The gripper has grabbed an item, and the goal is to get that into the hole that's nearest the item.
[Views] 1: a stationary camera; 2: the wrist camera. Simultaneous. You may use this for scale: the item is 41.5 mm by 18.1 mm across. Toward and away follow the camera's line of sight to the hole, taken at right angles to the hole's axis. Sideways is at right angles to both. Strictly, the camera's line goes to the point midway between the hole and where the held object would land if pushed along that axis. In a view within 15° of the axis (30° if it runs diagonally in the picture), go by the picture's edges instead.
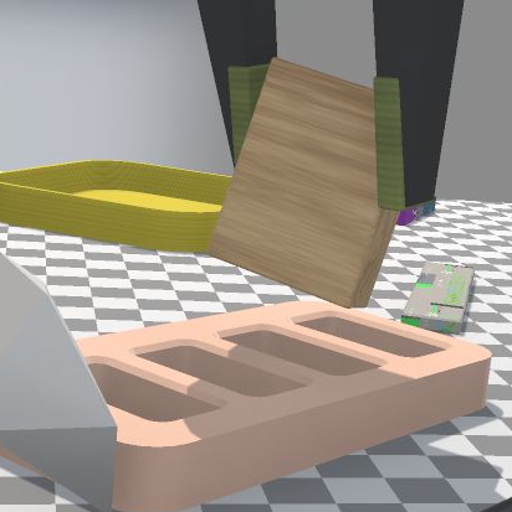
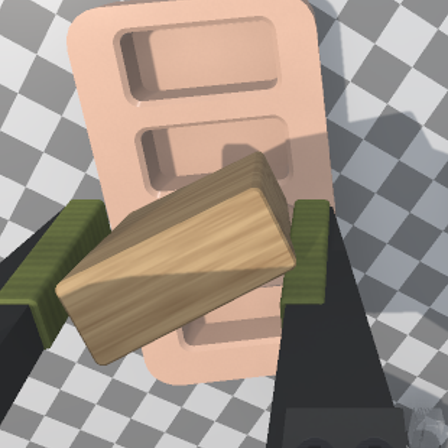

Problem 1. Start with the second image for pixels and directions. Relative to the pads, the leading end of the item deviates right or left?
left
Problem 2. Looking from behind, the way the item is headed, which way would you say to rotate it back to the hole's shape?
Clockwise.
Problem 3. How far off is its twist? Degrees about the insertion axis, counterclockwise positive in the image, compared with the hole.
+19
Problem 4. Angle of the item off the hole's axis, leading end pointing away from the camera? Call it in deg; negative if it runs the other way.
15
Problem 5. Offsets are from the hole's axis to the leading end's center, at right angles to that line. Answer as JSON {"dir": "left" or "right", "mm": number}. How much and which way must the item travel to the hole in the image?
{"dir": "left", "mm": 4}
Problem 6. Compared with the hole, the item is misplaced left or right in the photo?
Right
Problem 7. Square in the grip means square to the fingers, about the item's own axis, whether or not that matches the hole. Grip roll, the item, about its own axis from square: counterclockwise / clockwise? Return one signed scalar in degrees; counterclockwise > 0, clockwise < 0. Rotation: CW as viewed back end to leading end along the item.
25
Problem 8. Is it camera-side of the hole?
No.
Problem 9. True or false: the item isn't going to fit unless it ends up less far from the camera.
True
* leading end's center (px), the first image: (286, 281)
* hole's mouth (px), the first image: (299, 348)
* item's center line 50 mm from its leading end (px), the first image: (349, 99)
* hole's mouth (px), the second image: (215, 157)
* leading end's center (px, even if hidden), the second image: (209, 209)
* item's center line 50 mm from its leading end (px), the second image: (182, 269)
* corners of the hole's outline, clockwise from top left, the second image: (137, 132), (282, 118), (290, 180), (151, 194)
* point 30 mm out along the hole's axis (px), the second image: (195, 200)
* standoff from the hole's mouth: 19 mm
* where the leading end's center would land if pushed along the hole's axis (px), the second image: (220, 180)
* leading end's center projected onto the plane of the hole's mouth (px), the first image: (280, 352)
